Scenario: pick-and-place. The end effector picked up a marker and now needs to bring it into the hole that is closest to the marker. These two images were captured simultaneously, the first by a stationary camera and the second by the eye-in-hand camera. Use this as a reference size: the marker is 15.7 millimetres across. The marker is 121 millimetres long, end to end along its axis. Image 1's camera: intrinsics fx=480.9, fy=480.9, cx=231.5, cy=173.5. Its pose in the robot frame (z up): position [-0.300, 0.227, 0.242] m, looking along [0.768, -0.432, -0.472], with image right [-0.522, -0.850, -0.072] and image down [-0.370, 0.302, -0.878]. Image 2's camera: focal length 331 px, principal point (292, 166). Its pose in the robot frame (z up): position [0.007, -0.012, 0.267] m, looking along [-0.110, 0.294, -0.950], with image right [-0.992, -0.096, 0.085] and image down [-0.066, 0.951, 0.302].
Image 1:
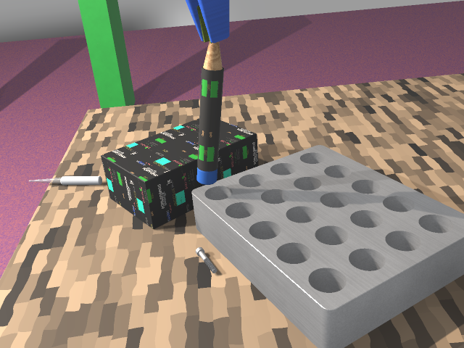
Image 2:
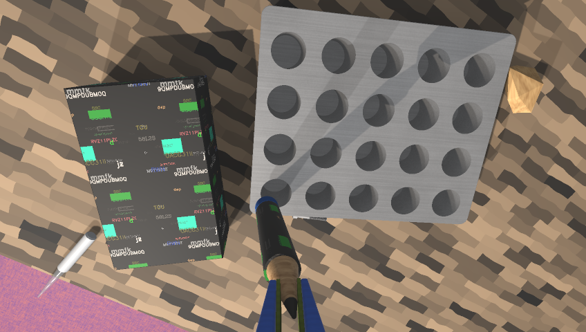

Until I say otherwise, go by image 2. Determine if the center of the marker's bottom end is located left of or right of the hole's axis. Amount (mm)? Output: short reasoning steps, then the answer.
Leading end at (266, 206), hole at (276, 193)
Gap along the axis ≈ 10.3 mm
Pushed straight in, it lands at (266, 200)
Its miss has a component of 10.1 px left
Scale that way ≈ 1.42 px/mm
Offset = 10.1 / 1.42 = 7.1 mm
Answer: left, 7.1 mm
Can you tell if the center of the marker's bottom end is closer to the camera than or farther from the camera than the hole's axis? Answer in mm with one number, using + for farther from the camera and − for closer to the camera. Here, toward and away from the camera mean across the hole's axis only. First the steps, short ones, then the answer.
Image 2: leading end at (266, 206), hole at (276, 193)
Image 1: leading end at (206, 180), hole at (218, 192)
Let g be the gap along the axis, d the offset away from image 2's camera, and s the offset to the right in image 2
s ≈ -7.1 mm
In image 2 it looks 8.4 mm out along the axis: 0.38 g + 0.92 d + 0.04 s = 8.4
In image 1 it looks 10.4 mm out along the axis: 0.86 g - 0.29 d - 0.41 s = 10.4
Solving: g = 10.4 mm, d = 5.1 mm
Answer: 5.1
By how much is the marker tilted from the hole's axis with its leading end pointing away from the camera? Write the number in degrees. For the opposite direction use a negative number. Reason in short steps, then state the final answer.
Leading end at (266, 206)
50 mm back along its center line: (273, 234)
If it were straight, that would be at (267, 246)
The difference has a component of 10.4 px closer to the camera
At about 1.66 px/mm, that's 10.4 / 1.66 = 6.3 mm
Its back end leans asin(6.3 / 50) = 7° that way, so its leading end points farther from the camera
Answer: 7
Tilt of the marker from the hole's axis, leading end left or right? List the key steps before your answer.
Leading end at (266, 206)
50 mm back along its center line: (273, 234)
If it were straight, that would be at (267, 246)
The difference has a component of 6.8 px right
At about 1.88 px/mm, that's 6.8 / 1.88 = 3.6 mm
Its back end leans asin(3.6 / 50) = 4° that way, so its leading end points left
Answer: left
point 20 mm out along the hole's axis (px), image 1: (216, 170)
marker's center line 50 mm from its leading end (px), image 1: (210, 121)
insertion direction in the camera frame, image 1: [0.07, 0.88, 0.47]
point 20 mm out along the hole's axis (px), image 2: (277, 205)
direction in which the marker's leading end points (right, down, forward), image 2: [-0.15, -0.18, 0.97]
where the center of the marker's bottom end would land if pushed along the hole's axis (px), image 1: (208, 192)
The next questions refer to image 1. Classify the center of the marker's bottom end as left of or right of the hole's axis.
left
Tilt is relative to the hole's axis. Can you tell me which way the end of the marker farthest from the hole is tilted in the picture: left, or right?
Right
